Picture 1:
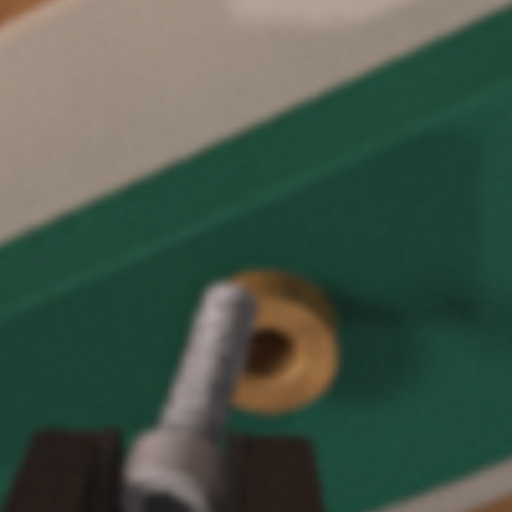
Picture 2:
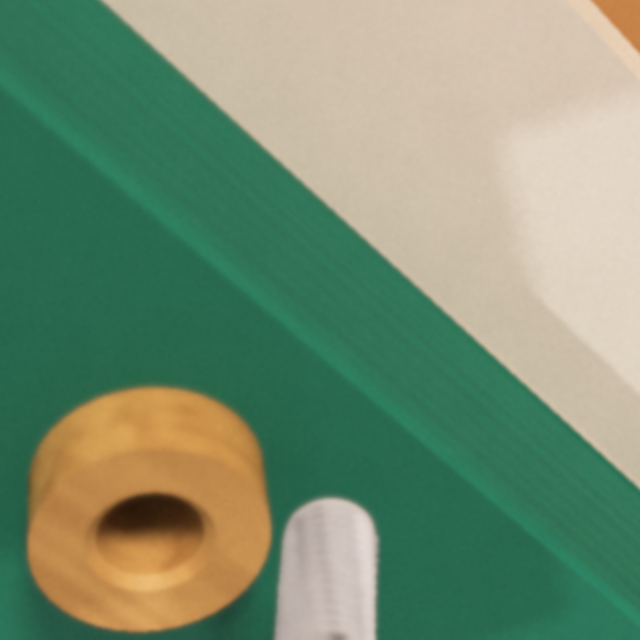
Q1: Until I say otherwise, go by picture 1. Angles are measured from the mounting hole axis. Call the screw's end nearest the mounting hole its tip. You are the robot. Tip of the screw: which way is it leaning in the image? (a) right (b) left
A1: a

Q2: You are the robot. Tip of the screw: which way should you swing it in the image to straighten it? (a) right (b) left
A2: b

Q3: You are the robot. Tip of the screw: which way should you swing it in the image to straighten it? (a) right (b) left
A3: b

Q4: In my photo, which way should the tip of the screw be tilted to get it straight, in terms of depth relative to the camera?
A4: Away from the camera

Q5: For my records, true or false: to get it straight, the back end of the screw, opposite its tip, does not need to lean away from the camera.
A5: True

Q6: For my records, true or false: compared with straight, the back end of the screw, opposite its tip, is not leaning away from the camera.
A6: False

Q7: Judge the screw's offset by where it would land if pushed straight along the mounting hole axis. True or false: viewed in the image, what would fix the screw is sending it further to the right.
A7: True

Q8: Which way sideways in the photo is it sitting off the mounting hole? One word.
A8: left

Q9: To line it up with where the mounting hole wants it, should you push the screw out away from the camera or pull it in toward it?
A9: Push out

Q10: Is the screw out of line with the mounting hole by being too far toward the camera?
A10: Yes

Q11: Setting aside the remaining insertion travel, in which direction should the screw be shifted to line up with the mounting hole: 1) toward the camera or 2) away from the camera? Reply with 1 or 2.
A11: 2
